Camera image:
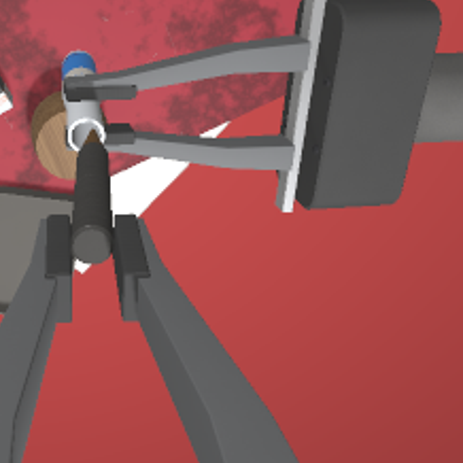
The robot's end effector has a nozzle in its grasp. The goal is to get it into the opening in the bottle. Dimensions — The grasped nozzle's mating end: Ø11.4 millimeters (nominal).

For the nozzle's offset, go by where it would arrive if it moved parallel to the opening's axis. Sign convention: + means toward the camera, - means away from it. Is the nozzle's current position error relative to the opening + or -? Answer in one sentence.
The error is +.
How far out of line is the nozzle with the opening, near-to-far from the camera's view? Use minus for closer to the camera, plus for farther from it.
-3 mm
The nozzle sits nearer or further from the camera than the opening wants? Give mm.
Nearer, 3 mm.
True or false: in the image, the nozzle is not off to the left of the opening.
True
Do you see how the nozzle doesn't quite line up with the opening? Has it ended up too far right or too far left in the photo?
It's ended up too far right.
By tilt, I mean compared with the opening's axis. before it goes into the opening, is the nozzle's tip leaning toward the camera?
no
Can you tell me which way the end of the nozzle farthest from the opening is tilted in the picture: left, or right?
Left
